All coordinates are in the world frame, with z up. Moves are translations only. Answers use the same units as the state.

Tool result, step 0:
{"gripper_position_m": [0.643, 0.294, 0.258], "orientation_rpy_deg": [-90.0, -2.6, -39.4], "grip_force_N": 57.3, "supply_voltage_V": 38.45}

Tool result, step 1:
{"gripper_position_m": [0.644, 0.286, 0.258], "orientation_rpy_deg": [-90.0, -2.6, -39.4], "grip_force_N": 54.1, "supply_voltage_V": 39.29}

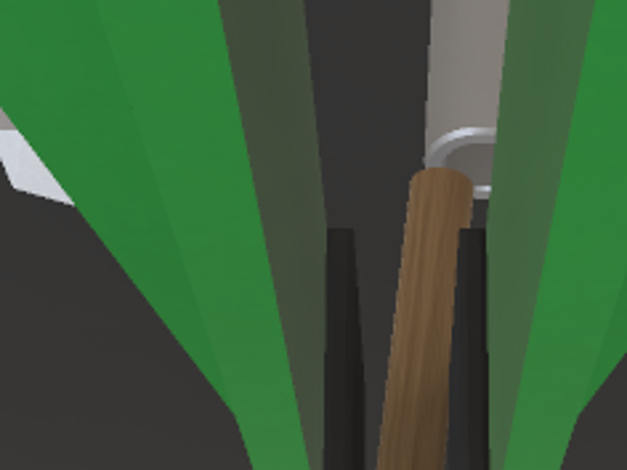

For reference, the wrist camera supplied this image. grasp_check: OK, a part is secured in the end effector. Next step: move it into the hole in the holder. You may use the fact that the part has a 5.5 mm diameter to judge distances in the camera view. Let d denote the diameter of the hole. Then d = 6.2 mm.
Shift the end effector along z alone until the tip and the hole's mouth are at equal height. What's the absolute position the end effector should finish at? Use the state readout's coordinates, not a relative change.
[0.644, 0.286, 0.256]
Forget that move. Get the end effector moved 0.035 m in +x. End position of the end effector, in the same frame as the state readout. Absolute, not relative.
[0.679, 0.286, 0.258]
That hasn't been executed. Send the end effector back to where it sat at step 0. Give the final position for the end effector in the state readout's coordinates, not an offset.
[0.643, 0.294, 0.258]
